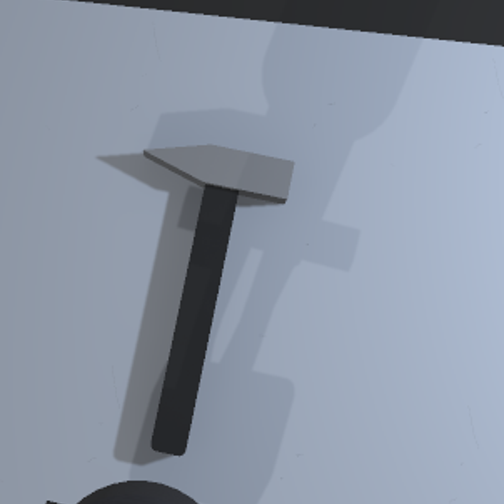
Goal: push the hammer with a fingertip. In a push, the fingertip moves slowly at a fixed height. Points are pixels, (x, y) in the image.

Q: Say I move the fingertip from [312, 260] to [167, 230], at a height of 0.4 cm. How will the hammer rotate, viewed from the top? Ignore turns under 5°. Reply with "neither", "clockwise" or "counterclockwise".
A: clockwise
